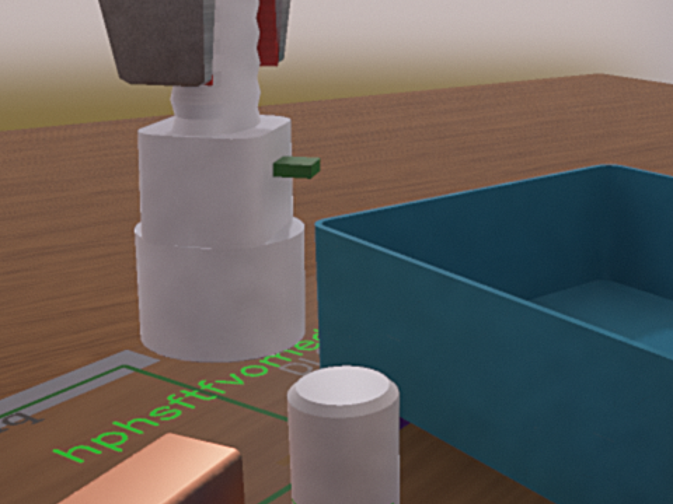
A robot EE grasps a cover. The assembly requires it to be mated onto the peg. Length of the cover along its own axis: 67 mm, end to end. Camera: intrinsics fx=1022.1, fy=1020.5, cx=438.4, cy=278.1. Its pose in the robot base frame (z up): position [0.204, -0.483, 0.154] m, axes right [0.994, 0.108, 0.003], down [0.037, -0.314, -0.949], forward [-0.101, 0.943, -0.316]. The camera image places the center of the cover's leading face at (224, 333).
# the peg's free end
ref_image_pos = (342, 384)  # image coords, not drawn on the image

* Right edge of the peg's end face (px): (389, 381)
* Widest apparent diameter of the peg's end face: 93 px
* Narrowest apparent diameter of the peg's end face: 38 px
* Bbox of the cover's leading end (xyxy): [140, 308, 304, 363]
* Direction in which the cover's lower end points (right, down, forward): [-0.03, 0.96, 0.29]
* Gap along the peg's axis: 18 mm
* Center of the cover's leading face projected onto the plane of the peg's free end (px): (229, 416)
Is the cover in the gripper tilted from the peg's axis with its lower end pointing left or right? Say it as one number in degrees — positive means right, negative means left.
-2
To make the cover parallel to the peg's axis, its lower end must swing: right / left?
Right
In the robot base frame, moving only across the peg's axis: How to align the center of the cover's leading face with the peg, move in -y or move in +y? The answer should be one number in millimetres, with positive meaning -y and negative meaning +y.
-18
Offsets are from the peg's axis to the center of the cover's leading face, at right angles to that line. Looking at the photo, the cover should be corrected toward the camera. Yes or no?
No
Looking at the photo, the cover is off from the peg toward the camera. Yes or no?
Yes
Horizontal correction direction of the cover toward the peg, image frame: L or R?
R
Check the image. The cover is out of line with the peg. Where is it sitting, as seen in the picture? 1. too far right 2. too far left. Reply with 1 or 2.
2
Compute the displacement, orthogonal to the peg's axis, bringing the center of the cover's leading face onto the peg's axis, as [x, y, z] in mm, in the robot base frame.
[19.9, 18.3, 0.0]
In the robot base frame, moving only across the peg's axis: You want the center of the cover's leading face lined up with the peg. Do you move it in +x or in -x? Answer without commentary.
+x
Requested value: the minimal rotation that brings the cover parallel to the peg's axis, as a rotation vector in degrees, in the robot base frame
[2, -2, 0]
